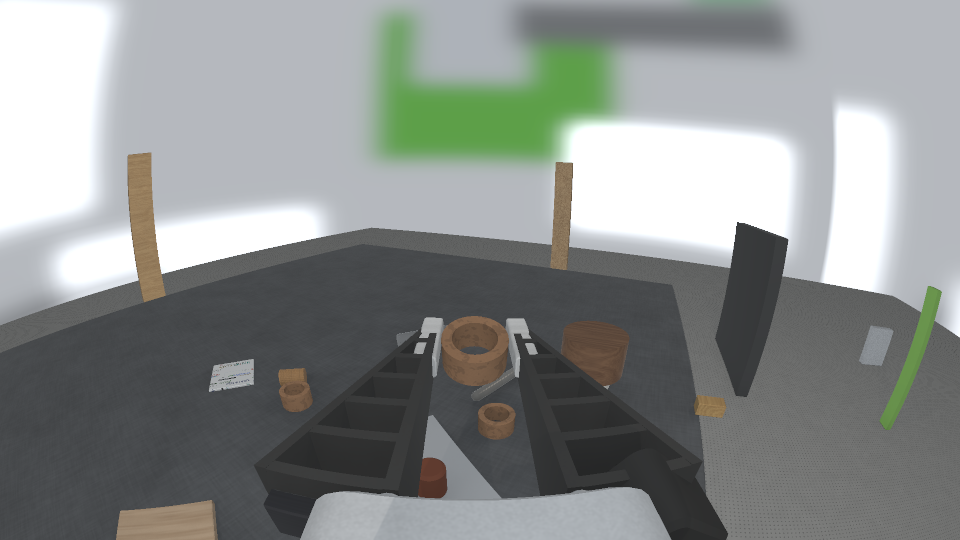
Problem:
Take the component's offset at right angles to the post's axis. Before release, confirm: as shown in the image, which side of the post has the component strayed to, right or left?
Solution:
Right
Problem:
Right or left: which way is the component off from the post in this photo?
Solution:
It's off to the right.
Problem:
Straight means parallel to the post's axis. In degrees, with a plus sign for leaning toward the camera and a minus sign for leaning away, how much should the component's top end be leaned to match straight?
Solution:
-18°
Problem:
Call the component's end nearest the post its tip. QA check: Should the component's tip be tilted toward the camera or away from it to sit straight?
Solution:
The tip should be tilted 18° toward the camera.
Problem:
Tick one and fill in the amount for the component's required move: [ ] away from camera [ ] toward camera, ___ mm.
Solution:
Toward camera, 1.4 mm
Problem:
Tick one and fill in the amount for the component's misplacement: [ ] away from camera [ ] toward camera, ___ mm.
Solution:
Away from camera, 1.4 mm
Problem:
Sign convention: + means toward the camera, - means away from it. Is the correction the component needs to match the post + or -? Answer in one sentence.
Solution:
The correction is +.
